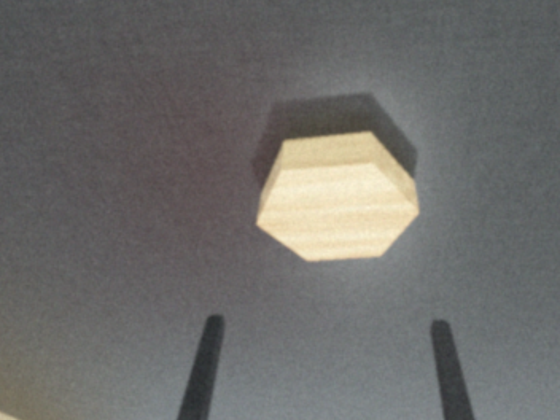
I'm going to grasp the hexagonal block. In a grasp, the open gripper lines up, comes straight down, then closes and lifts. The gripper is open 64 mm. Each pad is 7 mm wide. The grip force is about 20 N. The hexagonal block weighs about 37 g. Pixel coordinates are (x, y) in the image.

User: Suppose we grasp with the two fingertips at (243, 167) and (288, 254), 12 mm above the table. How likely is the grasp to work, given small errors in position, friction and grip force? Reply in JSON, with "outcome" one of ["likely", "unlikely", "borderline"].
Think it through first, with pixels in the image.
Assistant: Way in: clear.
The fingers overlap it by 7 mm from their tips.
They meet a corner or a slope.
That's too steep for friction to hold.
Answer: {"outcome": "unlikely"}
